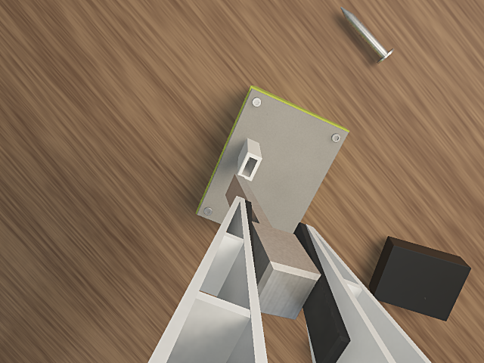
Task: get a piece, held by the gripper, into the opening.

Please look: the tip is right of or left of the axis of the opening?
left
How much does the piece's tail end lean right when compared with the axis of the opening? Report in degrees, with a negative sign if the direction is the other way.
12
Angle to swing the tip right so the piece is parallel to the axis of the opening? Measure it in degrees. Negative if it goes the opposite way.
12
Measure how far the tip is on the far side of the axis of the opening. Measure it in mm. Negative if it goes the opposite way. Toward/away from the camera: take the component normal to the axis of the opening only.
-3.3
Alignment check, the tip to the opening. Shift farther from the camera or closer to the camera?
farther
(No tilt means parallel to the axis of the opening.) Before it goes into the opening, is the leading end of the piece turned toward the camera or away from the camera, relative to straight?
toward
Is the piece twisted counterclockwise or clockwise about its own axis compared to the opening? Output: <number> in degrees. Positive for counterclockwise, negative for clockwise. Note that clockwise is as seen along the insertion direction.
0
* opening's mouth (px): [249, 167]
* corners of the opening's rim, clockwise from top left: [249, 156], [257, 160], [249, 177], [241, 174]
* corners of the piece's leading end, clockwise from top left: [235, 174], [241, 177], [233, 195], [226, 193]
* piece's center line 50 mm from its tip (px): [270, 264]
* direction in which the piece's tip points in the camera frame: [-0.20, -0.35, 0.92]
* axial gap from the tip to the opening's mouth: 35.3 mm
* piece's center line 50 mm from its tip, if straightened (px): [228, 256]
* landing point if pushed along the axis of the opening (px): [236, 160]
